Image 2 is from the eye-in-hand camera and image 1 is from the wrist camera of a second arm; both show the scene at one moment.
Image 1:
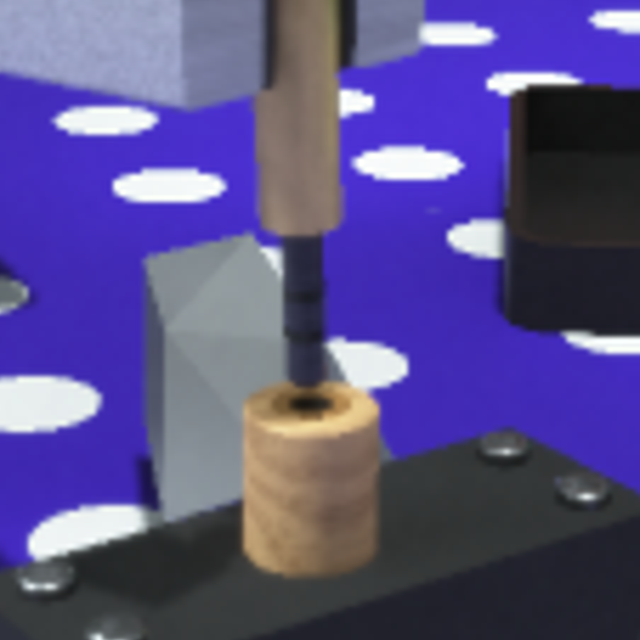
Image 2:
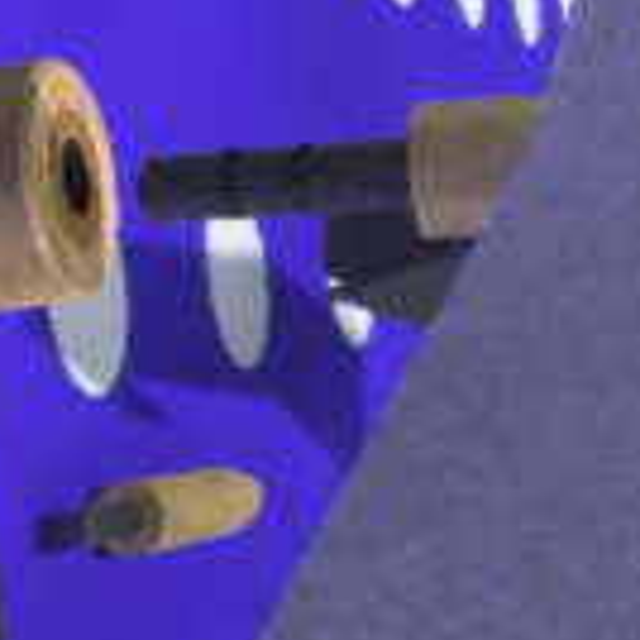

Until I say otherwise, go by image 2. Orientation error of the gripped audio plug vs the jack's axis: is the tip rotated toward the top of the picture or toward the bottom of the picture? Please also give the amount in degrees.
3° up
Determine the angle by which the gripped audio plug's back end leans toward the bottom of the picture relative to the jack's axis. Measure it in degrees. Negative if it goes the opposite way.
3
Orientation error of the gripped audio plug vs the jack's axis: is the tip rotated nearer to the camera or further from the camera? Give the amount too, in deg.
2° nearer
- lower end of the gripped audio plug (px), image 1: [307, 382]
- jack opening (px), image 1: [310, 404]
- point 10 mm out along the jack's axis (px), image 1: [311, 291]
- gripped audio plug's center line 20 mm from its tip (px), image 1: [297, 145]
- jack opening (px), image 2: [75, 178]
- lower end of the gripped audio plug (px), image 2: [143, 190]
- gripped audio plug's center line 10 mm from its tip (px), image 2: [342, 176]
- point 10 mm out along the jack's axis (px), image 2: [273, 153]
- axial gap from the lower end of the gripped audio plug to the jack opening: 0.0027 m
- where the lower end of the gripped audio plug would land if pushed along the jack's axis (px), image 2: [89, 197]
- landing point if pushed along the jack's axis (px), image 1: [307, 413]
